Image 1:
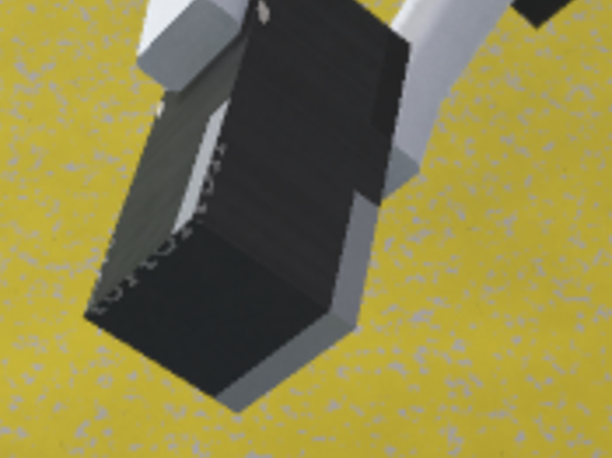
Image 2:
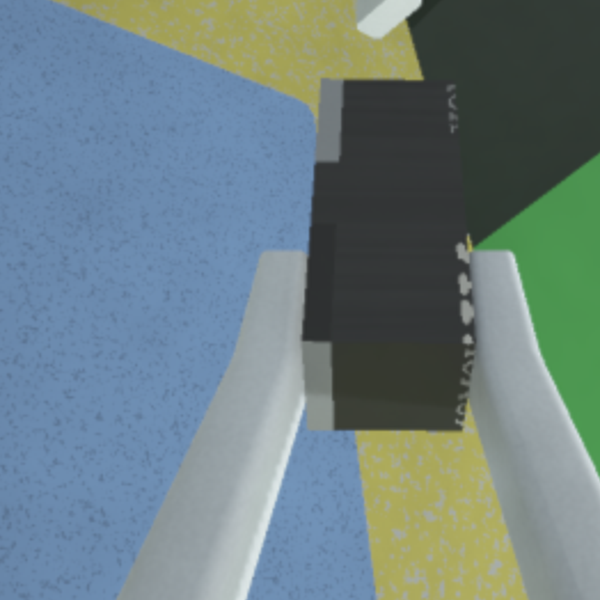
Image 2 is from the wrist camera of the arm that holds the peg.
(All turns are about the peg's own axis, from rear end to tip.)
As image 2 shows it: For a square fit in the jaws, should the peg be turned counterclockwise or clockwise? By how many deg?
Counterclockwise, 1°
